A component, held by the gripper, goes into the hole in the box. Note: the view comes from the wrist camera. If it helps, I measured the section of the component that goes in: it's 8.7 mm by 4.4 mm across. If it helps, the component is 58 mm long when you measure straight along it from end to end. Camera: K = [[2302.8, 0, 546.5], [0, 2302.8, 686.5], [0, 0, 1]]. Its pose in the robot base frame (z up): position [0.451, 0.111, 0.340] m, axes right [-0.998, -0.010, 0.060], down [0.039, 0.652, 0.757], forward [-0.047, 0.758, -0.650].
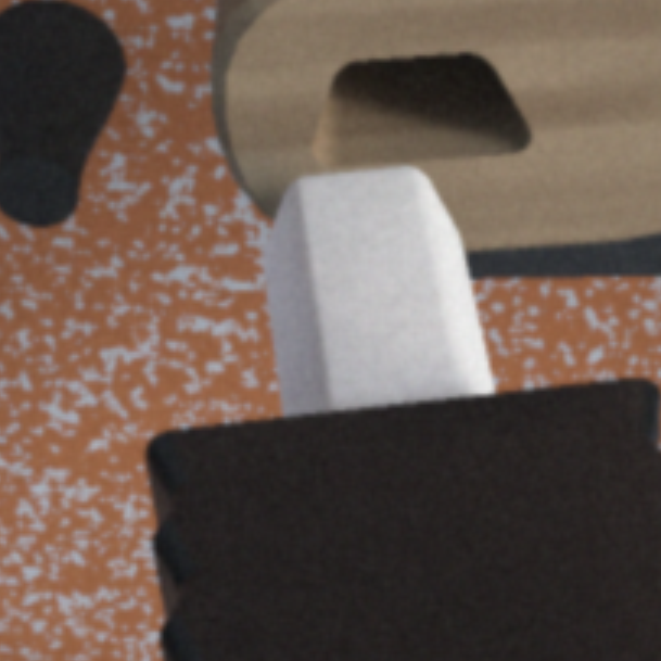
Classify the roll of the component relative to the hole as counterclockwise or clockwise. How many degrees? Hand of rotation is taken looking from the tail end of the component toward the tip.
Clockwise, 3°
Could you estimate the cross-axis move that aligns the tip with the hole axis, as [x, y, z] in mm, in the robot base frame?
[-2.7, -2.3, 0.1]
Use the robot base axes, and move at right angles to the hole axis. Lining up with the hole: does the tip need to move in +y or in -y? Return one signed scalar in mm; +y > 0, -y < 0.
-2.3
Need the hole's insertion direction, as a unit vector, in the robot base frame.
[-0.02, 0.00, -1.00]
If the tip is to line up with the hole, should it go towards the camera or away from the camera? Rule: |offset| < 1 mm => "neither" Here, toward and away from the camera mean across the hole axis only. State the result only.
Towards
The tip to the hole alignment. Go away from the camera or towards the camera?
Towards
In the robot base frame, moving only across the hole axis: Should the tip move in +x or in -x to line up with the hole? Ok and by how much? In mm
-x, 2.7 mm
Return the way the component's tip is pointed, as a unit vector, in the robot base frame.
[0.11, -0.01, -0.99]
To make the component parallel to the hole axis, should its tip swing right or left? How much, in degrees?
Right, 7°
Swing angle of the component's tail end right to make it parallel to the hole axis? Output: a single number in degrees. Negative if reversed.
-7
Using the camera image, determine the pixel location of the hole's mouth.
(418, 109)
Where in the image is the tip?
(357, 210)
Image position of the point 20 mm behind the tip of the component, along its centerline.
(417, 542)
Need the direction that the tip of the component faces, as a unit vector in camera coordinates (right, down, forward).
[-0.17, -0.76, 0.63]
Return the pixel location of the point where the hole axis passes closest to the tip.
(418, 165)
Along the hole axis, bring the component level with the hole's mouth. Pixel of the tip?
(359, 154)
